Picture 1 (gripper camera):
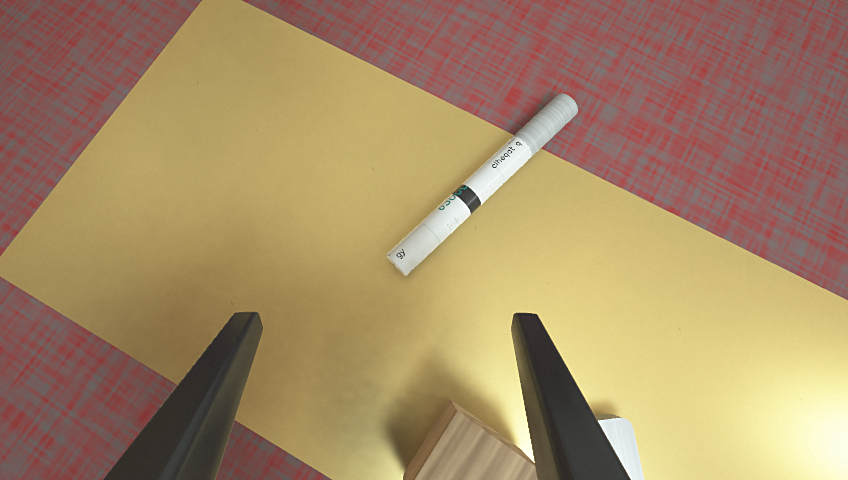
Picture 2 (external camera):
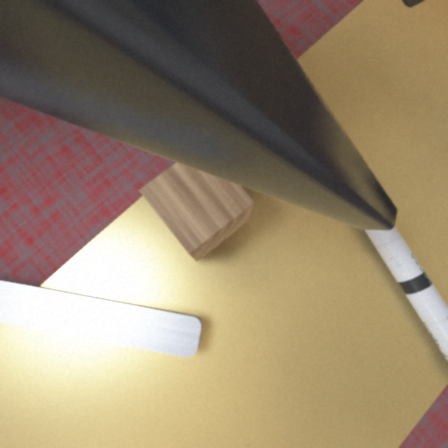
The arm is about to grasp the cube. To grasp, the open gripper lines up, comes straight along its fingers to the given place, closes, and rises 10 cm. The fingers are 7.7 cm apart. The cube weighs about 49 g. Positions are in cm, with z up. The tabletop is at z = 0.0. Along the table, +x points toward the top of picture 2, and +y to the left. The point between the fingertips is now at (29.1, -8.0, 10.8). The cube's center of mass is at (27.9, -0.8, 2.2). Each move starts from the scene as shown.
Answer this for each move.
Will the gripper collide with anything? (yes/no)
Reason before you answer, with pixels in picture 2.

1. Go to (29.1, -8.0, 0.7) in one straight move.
Path of the gripper's tip: (403, 96) to (310, 196)
Height above the table: 10.8 cm to 0.7 cm
After 8.8 cm, a finger hits the cube at (228, 222).
Answer: yes

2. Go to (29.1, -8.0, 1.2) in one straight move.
Path of the gripper's tip: (403, 96) to (313, 193)
Height above the table: 10.8 cm to 1.2 cm
After 8.7 cm, a finger hits the cube at (229, 221).
Answer: yes

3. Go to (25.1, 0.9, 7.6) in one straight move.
Path of the gripper's tip: (403, 96) to (144, 238)
Height above the table: 10.8 cm to 7.6 cm
Nothing is in the way.
Answer: no
